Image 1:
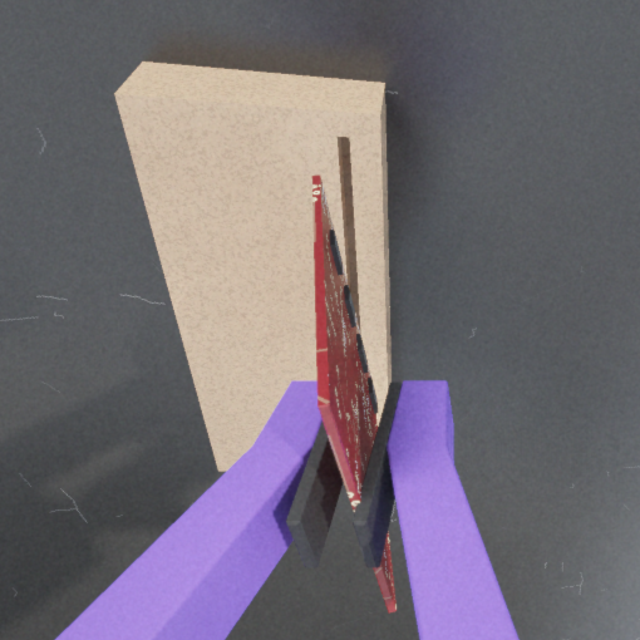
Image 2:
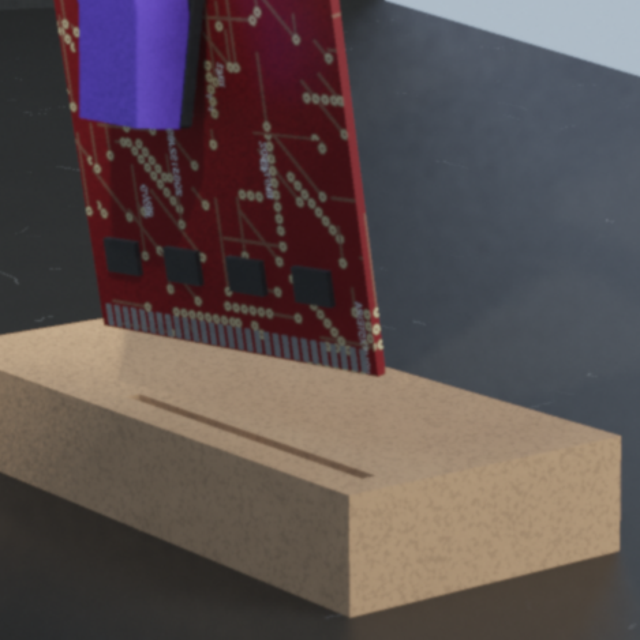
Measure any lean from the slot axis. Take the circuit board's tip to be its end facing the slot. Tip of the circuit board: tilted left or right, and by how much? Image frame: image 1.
Left by 8°
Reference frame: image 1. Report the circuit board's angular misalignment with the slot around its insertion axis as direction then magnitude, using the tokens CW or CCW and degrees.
CCW 8
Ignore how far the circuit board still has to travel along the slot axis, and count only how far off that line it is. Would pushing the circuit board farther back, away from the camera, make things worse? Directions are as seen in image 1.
Yes
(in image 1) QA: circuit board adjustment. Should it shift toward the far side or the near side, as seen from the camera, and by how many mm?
Near side, 1 mm
